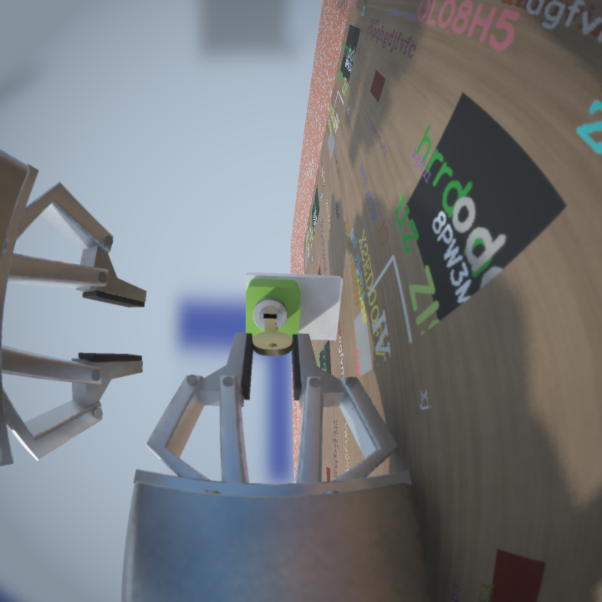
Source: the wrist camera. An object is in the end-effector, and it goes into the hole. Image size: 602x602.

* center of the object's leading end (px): [270, 320]
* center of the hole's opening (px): [270, 316]
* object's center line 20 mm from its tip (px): [271, 335]
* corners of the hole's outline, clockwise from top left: [263, 313], [277, 313], [277, 318], [263, 318]
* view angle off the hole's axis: 21 degrees
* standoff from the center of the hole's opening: 3.6 mm
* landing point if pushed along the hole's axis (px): [271, 318]
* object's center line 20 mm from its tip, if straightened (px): [270, 334]
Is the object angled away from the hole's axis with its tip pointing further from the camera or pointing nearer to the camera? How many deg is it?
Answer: 1 degree nearer
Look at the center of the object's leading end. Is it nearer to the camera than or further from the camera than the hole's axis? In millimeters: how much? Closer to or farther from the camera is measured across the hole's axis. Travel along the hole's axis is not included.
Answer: 1.4 mm further
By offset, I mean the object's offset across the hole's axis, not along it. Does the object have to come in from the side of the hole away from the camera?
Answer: Yes
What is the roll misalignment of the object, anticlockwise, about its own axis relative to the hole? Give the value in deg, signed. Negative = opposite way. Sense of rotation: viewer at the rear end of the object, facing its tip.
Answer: 1
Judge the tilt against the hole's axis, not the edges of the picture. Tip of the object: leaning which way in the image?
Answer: Left
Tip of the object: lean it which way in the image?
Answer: Right
